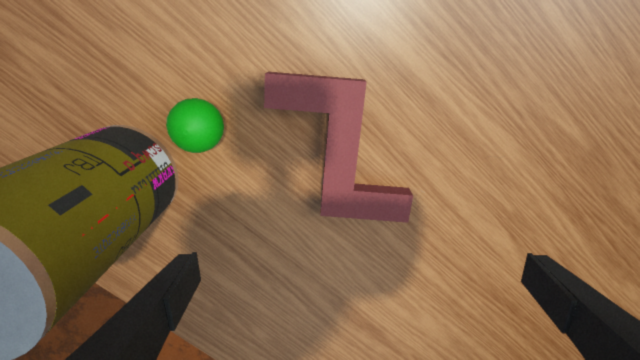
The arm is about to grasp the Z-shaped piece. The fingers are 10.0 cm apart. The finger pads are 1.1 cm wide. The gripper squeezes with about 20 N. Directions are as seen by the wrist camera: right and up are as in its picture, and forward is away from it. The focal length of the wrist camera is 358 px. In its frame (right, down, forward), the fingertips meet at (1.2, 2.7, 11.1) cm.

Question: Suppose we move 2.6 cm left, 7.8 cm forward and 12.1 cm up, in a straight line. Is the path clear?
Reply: Yes
